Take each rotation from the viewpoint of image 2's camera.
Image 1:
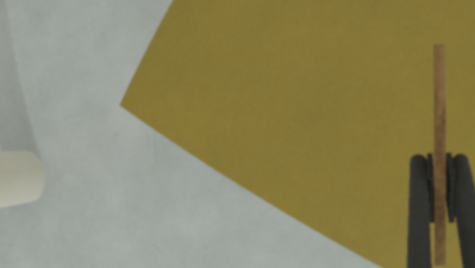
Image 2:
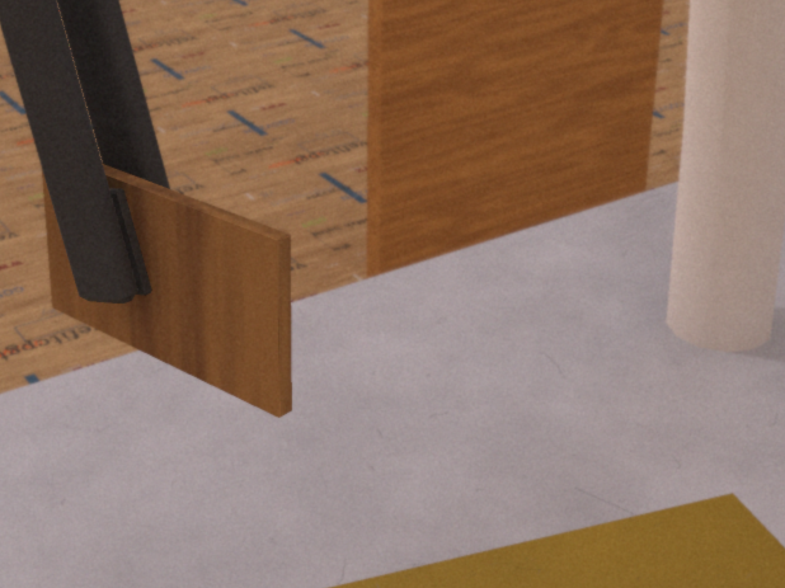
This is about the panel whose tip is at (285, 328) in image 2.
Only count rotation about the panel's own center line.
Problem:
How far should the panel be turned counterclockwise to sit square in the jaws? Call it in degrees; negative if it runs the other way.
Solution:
+3
